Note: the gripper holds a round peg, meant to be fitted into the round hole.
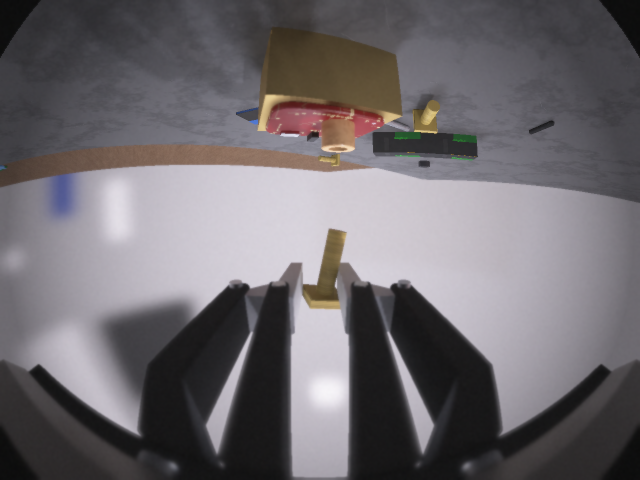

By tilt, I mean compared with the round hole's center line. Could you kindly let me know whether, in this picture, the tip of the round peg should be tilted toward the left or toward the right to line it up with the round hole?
The tip should be tilted toward the left.

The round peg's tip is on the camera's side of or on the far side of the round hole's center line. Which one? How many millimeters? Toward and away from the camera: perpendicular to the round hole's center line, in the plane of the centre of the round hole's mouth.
Camera's side, 3 mm

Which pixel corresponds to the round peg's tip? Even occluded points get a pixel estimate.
(337, 230)

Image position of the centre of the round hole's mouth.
(338, 149)

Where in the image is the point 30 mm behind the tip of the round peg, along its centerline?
(324, 292)

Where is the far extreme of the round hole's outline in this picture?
(338, 151)

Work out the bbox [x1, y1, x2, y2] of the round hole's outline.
[328, 147, 347, 151]

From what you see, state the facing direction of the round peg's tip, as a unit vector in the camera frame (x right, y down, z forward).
[0.20, -0.97, -0.15]

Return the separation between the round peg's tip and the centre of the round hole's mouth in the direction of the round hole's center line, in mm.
37 mm

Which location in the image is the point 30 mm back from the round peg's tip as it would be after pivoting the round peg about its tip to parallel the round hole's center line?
(336, 292)

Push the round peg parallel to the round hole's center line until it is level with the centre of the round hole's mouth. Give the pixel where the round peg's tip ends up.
(338, 147)
